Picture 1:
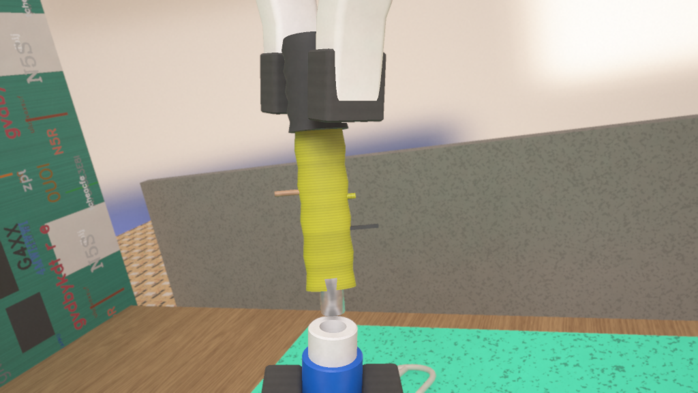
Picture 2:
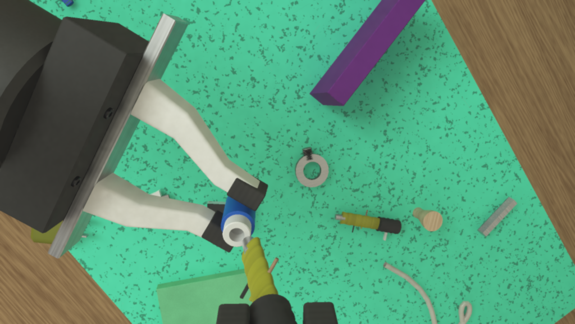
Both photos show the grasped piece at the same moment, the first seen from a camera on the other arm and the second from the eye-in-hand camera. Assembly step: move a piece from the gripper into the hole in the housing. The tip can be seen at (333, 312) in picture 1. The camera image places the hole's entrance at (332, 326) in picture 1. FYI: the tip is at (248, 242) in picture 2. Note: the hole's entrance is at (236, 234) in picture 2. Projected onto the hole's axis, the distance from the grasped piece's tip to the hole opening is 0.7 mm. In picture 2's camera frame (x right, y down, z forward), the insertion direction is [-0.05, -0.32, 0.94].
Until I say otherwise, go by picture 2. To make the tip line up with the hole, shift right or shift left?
Left
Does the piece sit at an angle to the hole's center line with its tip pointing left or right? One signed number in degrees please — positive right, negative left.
-10
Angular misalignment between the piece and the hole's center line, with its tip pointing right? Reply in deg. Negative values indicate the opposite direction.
-10
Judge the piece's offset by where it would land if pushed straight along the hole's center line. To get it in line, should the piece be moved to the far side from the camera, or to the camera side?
To the camera side, 2.6 mm.
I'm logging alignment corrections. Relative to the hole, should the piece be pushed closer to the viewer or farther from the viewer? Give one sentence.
It should be pushed closer to the viewer.
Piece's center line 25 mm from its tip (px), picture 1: (325, 214)
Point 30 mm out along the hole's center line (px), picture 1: (334, 205)
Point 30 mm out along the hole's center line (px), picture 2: (231, 276)
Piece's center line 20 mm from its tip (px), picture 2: (256, 268)
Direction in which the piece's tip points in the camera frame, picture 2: [-0.23, -0.32, 0.92]
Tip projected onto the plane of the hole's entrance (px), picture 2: (248, 241)
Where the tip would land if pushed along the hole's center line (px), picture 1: (333, 314)
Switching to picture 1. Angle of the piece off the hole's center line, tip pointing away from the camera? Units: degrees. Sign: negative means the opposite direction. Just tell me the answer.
-9
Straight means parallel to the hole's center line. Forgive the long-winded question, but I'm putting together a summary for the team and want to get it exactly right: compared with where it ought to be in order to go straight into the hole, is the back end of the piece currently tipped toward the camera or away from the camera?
Away
